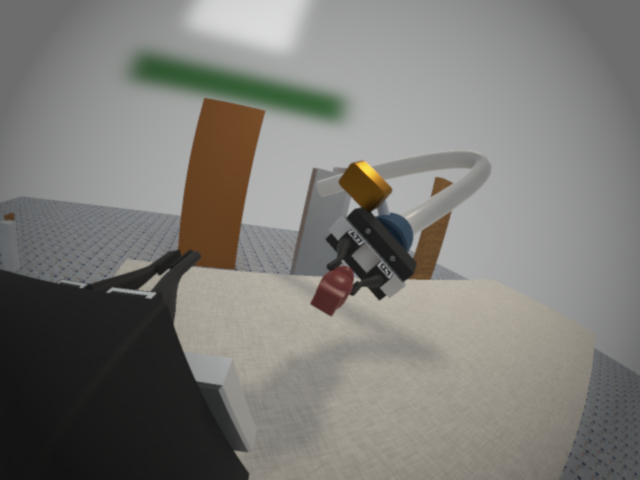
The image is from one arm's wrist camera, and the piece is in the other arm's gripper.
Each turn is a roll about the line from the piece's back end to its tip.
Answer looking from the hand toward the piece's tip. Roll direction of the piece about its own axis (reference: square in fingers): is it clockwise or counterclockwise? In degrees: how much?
19° clockwise
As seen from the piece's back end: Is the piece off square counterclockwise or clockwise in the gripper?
Clockwise
